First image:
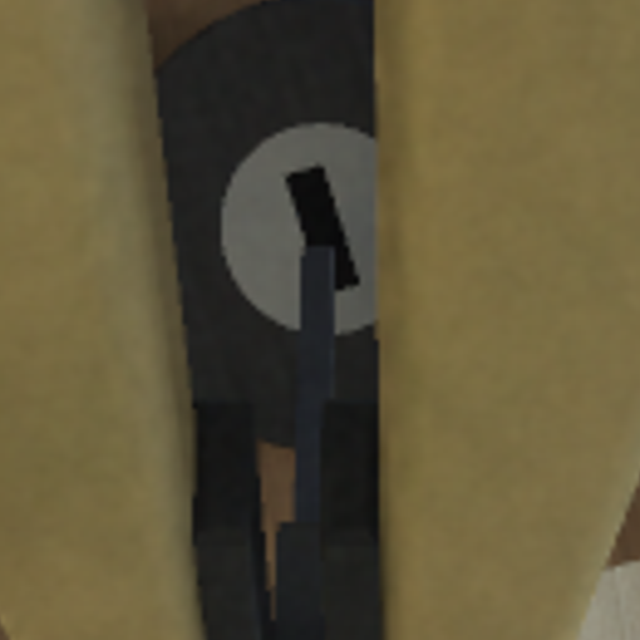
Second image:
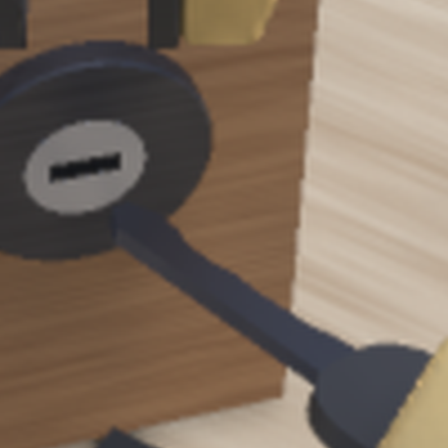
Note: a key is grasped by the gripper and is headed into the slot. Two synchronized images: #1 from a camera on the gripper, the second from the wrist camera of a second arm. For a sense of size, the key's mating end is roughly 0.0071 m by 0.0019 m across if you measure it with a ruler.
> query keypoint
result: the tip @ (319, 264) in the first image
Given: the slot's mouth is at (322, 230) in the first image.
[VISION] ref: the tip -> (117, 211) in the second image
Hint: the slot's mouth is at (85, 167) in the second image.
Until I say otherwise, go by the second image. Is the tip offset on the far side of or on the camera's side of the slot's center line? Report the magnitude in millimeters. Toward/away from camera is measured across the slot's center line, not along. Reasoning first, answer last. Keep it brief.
The second image: tip at (117, 211), slot at (85, 167)
The first image: tip at (319, 264), slot at (322, 230)
Let g be the gap along the axis, d the offset away from the second image's camera, and s the offset to the right in the second image
s ≈ 1.5 mm
In the second image it looks 5.4 mm out along the axis: 0.72 g + 0.7 d = 5.4
In the first image it looks 1.3 mm out along the axis: 0.22 g + 0.97 d + 0.05 s = 1.3
Solving: g = 8.0 mm, d = -0.6 mm
Answer: 0.6 mm to the camera's side
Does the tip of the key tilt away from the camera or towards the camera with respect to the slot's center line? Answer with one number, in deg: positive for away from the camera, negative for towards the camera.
-10
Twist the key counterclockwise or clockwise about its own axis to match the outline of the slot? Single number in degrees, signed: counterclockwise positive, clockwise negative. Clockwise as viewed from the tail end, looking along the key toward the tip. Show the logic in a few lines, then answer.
Across its tip, its midline runs from (115, 219) to (120, 204)
Matched to the slot, that would run from (117, 218) to (118, 205)
So it's rolled about 20° clockwise
Answer: 20
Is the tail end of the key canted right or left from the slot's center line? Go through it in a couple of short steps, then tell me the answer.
Tip at (117, 211)
30 mm back along its center line: (346, 373)
If it were straight, that would be at (205, 438)
The difference has a component of 157.9 px right
At about 10.76 px/mm, that's 157.9 / 10.76 = 14.7 mm
Its tail end leans asin(14.7 / 30) = 29° that way, so its tip points left
Answer: Right
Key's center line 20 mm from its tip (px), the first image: (313, 485)
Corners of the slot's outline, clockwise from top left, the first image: (284, 175), (323, 163), (360, 284), (322, 296)
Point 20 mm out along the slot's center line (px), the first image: (259, 275)
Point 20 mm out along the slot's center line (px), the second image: (136, 304)
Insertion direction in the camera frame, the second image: [-0.27, -0.64, 0.72]
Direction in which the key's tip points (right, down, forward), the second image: [-0.73, -0.48, 0.50]
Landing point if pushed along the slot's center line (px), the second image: (97, 158)
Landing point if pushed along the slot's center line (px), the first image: (342, 246)
